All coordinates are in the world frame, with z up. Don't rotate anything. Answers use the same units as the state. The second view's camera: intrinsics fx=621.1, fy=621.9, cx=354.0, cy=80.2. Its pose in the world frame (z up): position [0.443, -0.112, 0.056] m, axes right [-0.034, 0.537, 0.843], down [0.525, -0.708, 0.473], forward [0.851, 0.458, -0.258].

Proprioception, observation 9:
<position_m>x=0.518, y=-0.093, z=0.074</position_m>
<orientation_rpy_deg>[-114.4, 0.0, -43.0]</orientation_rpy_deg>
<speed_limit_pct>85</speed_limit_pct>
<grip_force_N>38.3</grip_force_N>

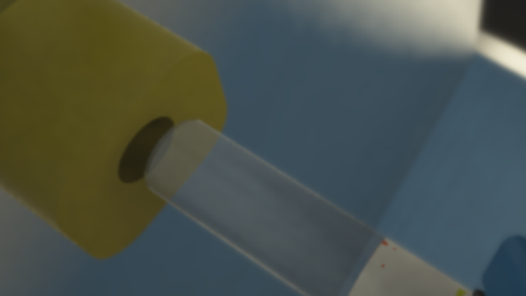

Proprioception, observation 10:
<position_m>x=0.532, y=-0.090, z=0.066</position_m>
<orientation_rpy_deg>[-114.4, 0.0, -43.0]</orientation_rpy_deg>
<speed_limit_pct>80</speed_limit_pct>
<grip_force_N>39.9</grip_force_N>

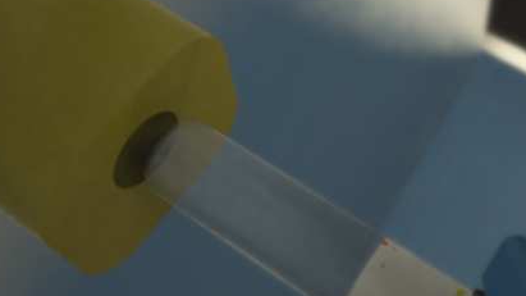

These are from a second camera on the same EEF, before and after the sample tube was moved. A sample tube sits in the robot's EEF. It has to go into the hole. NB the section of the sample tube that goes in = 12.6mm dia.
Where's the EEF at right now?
x=0.532, y=-0.090, z=0.066
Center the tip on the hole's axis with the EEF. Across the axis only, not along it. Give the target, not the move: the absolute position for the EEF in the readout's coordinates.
x=0.533, y=-0.091, z=0.066
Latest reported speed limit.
80%
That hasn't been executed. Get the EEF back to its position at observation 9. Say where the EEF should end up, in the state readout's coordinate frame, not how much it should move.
x=0.518, y=-0.093, z=0.074
